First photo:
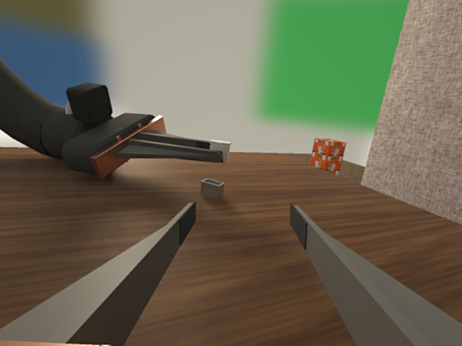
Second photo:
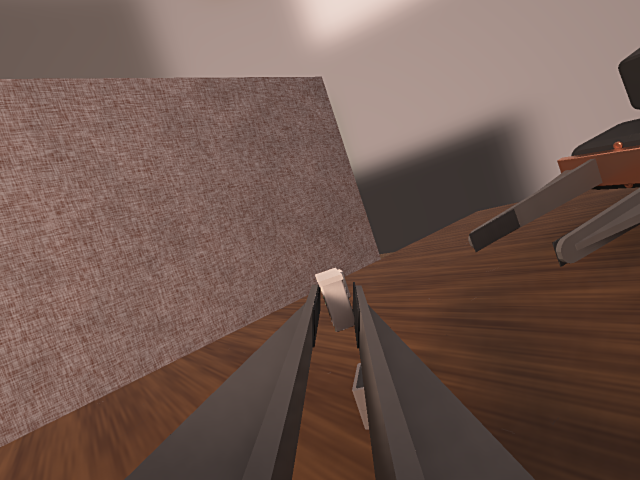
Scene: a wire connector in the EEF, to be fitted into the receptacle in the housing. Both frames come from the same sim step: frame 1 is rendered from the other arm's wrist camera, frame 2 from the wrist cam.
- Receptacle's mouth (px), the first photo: (212, 182)
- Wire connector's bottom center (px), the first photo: (218, 161)
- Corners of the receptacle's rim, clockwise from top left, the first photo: (202, 181), (207, 179), (223, 183), (218, 185)
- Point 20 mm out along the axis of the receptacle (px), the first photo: (214, 162)
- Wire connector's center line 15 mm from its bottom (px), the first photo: (220, 146)
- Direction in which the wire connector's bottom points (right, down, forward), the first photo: [-0.10, 0.96, 0.28]
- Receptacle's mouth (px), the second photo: (369, 373)
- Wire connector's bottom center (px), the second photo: (343, 322)
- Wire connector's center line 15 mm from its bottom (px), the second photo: (331, 286)
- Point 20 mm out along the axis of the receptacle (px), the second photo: (353, 324)
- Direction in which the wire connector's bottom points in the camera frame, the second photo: [0.32, 0.95, 0.06]
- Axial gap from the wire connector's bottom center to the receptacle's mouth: 21.1 mm
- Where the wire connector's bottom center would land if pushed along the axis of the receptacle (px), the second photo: (360, 372)
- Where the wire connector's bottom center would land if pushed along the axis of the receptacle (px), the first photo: (217, 181)

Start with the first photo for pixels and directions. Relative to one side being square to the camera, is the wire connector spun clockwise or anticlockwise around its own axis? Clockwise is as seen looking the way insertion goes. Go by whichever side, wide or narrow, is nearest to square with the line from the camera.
Clockwise

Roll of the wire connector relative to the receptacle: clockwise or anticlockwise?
Anticlockwise

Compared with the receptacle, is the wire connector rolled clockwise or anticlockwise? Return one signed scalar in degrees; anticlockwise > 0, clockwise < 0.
16.9

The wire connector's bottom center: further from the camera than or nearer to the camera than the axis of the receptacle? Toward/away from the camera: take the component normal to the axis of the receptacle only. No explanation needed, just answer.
Further

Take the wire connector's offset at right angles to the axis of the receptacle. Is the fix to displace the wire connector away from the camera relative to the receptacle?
No

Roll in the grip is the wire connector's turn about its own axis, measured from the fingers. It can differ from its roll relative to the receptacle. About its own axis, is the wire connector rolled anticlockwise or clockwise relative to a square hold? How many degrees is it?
Anticlockwise, 7.6 deg

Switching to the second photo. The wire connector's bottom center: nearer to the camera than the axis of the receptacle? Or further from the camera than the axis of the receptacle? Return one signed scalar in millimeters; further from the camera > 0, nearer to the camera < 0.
3.3
